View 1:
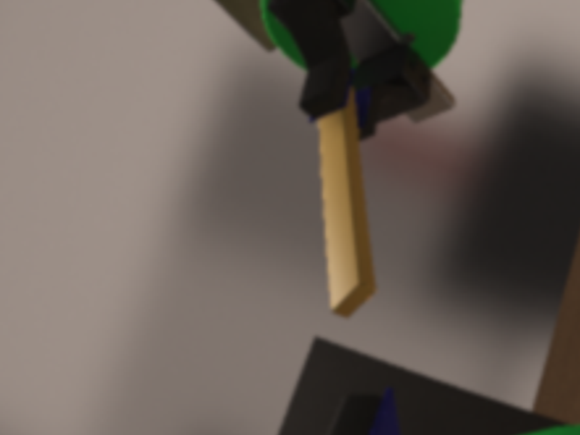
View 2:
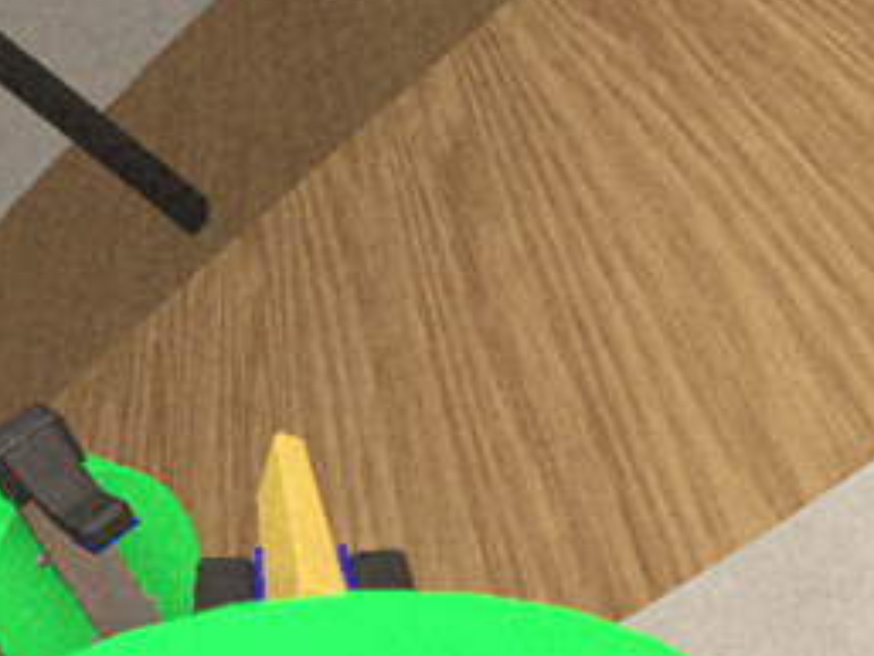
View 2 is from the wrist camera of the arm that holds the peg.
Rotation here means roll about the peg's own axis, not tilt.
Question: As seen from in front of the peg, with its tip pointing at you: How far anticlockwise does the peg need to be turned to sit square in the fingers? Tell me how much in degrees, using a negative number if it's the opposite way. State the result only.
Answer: -18
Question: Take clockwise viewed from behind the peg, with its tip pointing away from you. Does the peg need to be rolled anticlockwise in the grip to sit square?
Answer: yes
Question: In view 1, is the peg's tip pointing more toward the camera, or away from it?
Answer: toward
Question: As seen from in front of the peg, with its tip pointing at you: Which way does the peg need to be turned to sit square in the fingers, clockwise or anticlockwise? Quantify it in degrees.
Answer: clockwise, 18 degrees
